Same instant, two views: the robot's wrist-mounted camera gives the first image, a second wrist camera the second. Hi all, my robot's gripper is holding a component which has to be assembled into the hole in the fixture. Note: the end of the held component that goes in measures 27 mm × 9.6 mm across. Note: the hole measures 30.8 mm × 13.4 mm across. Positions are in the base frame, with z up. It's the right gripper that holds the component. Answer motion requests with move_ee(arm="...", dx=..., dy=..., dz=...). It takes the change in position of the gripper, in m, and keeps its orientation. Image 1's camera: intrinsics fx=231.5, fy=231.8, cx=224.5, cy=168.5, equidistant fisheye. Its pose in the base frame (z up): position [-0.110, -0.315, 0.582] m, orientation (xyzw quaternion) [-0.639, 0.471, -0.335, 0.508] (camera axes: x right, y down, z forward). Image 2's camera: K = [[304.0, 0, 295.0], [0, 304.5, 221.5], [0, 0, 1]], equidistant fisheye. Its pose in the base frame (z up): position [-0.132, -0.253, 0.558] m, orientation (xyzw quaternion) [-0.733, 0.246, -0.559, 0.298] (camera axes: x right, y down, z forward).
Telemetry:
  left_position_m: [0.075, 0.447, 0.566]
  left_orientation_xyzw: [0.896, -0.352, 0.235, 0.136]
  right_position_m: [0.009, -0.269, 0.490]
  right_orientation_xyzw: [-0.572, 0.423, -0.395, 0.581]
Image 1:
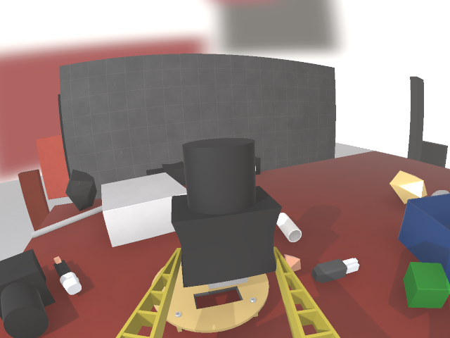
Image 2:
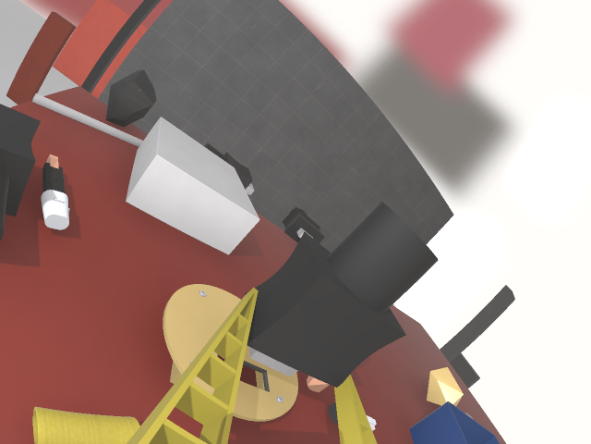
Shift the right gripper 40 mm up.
move_ee(arm="right", dx=0.000, dy=0.000, dz=0.040)

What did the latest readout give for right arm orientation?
[-0.572, 0.423, -0.395, 0.581]

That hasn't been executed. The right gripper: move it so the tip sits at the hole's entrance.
move_ee(arm="right", dx=-0.007, dy=0.005, dz=-0.012)
